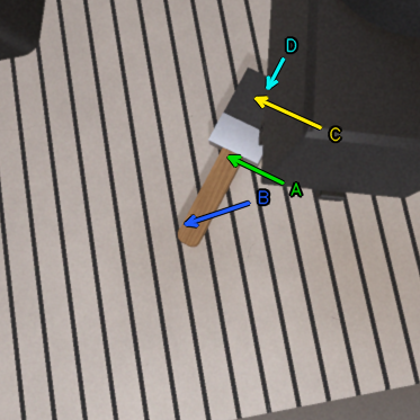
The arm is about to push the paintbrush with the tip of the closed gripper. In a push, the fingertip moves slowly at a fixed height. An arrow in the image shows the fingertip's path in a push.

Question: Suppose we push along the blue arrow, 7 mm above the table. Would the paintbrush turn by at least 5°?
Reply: Yes.
